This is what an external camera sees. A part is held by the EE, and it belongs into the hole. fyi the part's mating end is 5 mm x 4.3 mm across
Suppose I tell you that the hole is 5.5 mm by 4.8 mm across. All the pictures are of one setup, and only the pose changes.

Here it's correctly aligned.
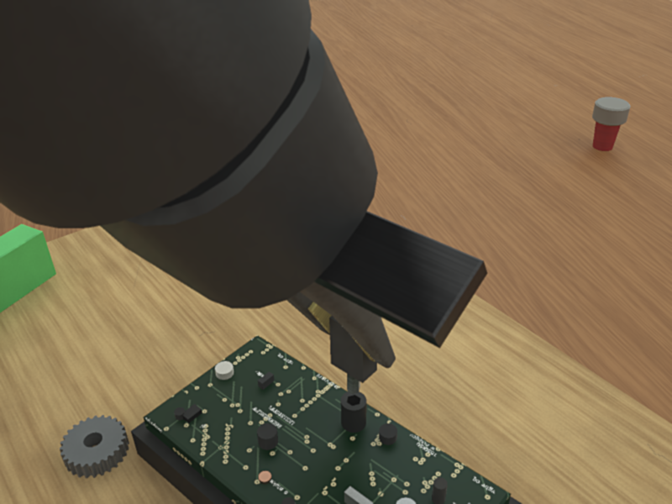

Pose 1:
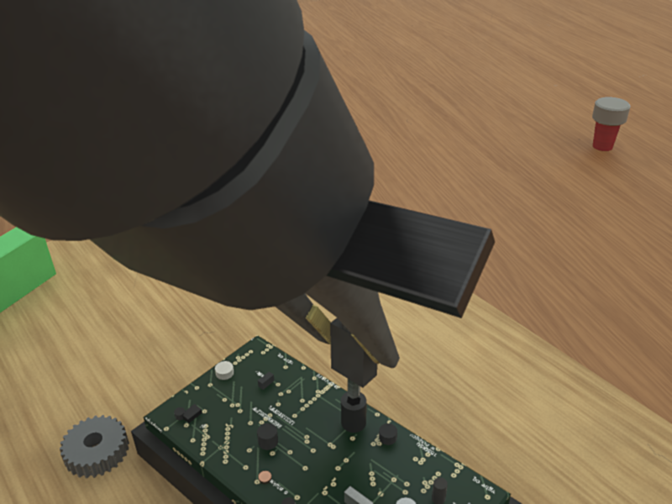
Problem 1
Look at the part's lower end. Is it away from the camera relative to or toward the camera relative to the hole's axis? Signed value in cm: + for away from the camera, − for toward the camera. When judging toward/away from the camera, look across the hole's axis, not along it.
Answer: 0.0

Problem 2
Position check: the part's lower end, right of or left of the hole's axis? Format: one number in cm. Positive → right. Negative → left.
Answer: 0.0

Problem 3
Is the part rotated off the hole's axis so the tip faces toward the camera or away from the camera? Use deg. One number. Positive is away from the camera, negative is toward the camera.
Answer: -0.1

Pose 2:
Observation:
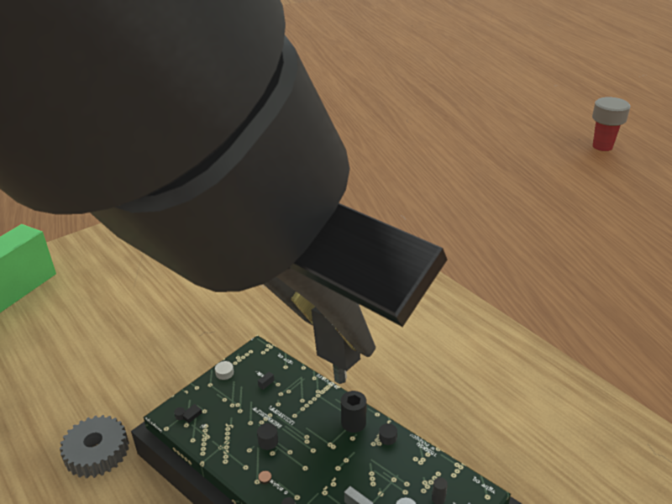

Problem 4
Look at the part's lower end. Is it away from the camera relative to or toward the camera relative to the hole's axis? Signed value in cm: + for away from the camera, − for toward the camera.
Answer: 1.0

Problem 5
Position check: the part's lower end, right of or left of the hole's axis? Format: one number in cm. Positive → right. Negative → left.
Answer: -0.5

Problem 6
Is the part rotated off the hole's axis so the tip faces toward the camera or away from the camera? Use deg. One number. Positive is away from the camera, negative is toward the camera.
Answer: -2.9

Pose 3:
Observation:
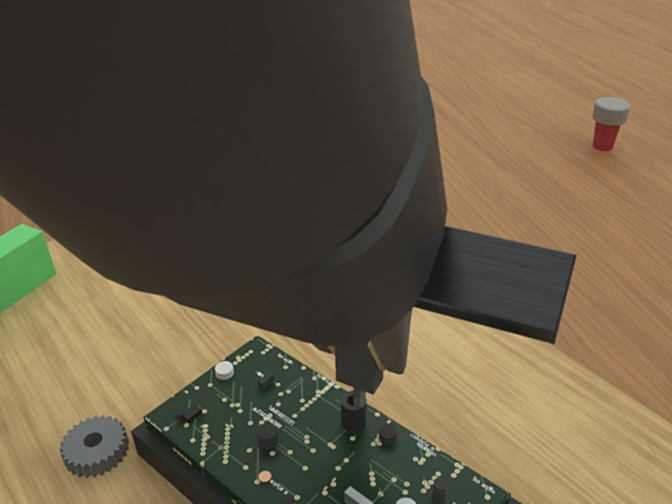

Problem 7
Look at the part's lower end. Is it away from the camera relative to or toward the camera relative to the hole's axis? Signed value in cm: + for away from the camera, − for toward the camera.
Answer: -0.3

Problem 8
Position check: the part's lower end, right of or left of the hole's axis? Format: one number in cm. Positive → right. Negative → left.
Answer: 0.2

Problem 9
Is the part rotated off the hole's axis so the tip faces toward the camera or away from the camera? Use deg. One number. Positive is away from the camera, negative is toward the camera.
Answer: 0.3

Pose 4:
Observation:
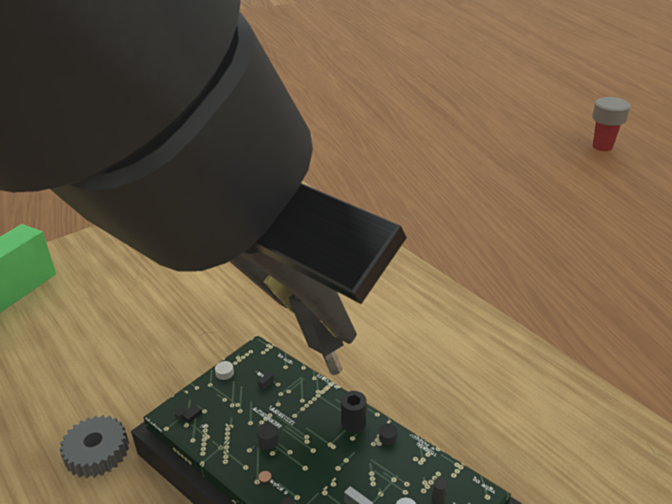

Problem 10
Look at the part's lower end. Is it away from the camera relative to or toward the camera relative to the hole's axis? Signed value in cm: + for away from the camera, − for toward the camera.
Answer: 0.8

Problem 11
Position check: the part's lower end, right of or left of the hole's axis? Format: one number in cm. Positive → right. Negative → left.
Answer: -0.6

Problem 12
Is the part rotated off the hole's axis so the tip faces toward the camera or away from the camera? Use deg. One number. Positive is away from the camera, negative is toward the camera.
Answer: -17.5

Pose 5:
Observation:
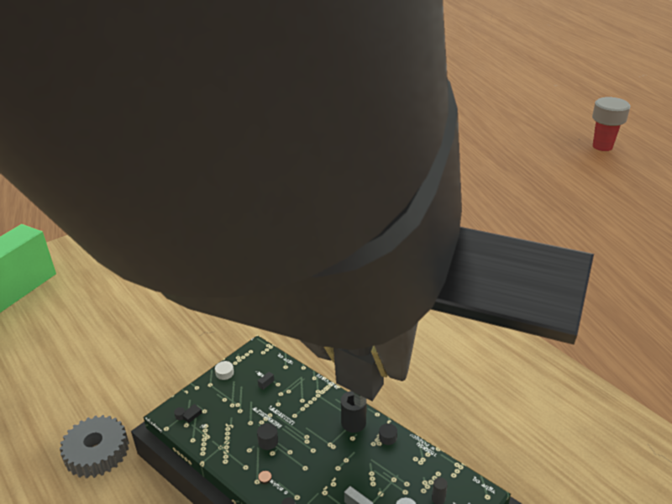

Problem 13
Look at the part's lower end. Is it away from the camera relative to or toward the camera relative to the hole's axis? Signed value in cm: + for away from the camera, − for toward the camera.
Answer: -0.3

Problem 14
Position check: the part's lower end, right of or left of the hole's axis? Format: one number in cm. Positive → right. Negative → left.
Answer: 0.2

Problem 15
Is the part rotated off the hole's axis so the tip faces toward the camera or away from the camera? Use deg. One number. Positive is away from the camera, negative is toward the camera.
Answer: 10.1

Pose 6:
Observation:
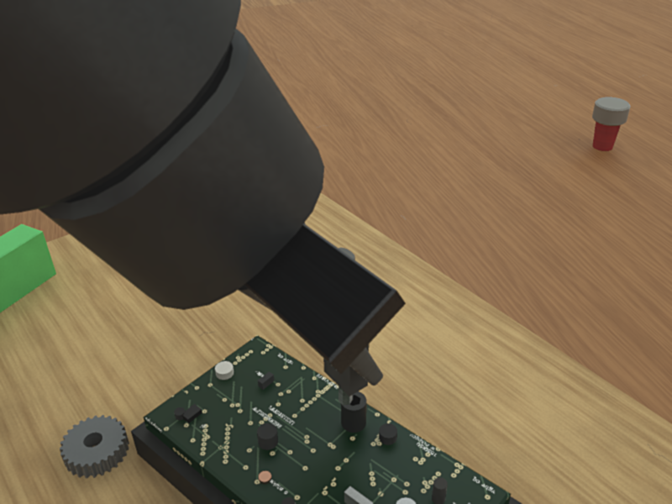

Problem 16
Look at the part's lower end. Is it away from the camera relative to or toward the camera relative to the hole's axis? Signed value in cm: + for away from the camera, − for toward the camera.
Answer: -0.4

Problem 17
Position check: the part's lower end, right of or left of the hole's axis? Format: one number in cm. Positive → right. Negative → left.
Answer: -0.3

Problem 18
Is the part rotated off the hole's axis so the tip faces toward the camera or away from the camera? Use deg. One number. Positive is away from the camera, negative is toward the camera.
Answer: 0.7

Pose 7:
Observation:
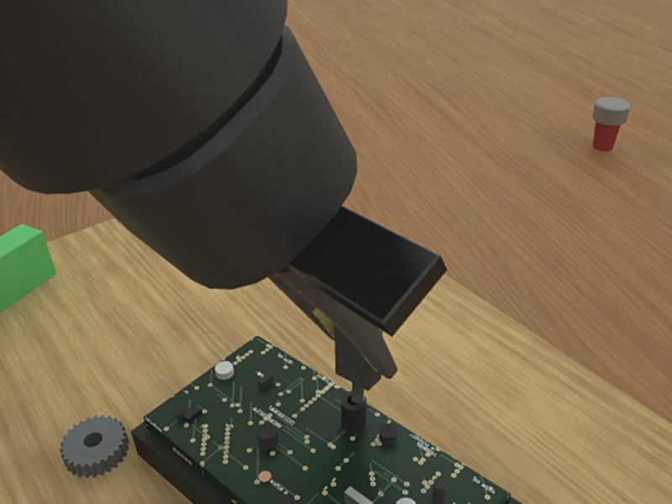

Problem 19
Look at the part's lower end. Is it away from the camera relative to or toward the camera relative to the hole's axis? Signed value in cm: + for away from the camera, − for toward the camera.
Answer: 0.0

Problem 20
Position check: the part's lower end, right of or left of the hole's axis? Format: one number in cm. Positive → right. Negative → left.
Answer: 0.2

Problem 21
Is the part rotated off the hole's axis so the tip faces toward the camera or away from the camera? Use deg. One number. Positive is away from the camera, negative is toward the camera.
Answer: -3.3
